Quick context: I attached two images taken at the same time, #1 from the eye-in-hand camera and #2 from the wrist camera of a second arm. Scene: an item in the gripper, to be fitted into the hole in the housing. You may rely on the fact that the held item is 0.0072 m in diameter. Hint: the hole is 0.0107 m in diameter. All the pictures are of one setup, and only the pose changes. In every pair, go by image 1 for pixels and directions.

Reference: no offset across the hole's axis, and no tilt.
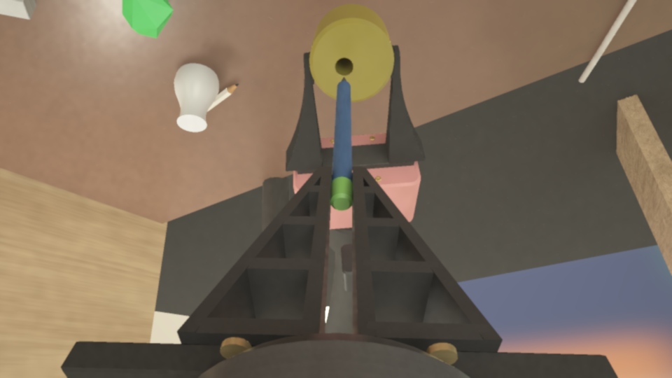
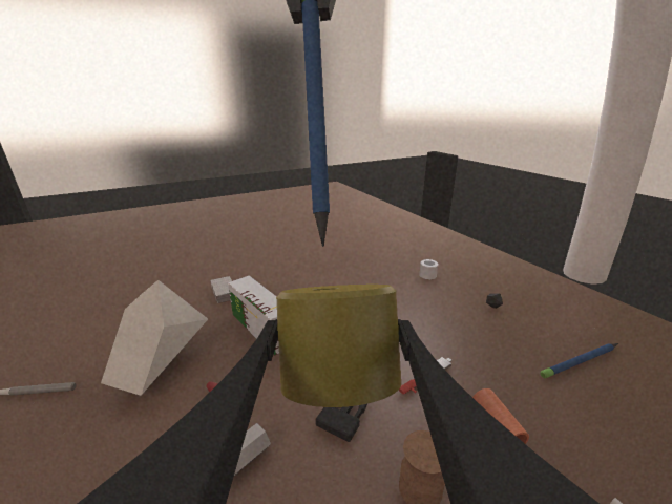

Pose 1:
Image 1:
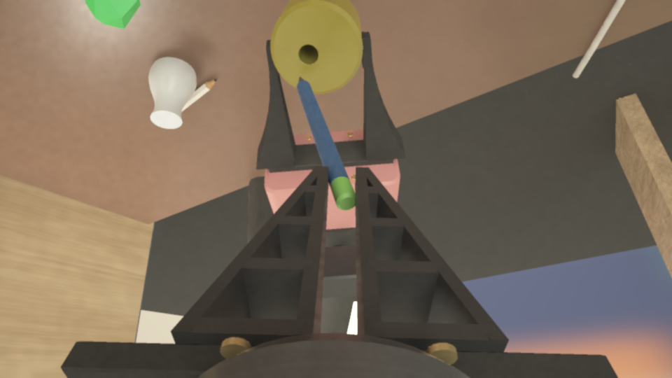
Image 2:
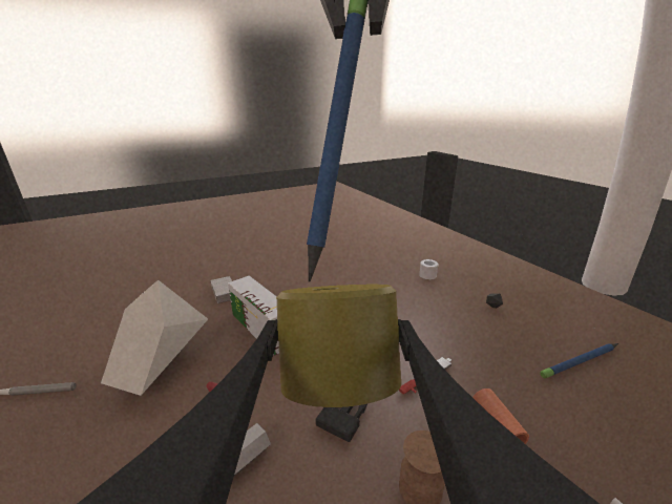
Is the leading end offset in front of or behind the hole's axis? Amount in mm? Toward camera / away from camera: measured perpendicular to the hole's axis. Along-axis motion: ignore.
Behind, 12 mm

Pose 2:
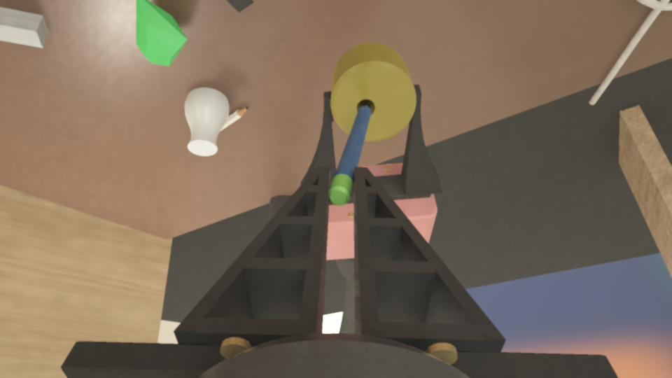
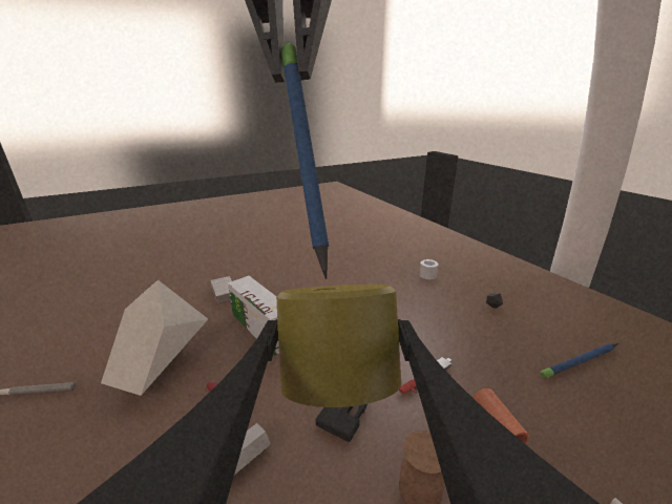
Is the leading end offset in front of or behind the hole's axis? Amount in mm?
In front, 3 mm
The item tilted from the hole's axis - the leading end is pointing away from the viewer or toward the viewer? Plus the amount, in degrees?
Away, 9 degrees
